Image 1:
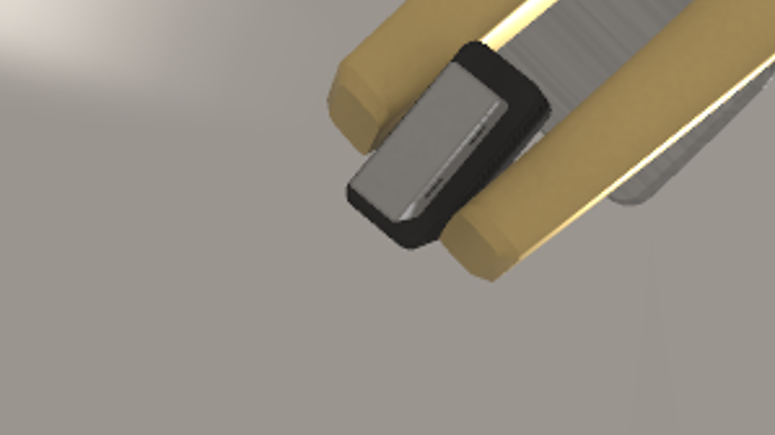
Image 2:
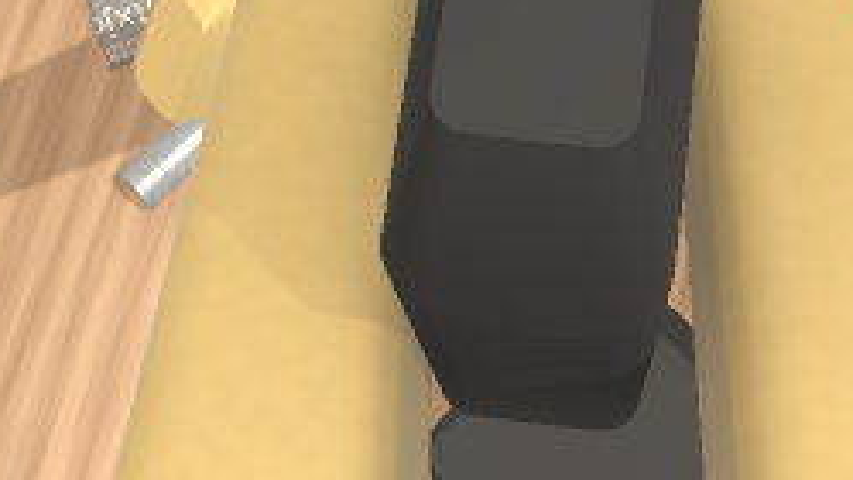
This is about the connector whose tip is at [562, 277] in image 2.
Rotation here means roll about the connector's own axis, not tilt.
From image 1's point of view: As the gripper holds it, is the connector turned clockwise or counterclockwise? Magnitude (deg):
counterclockwise, 8 deg

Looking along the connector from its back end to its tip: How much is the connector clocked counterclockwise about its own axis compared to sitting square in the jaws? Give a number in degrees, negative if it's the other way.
-8
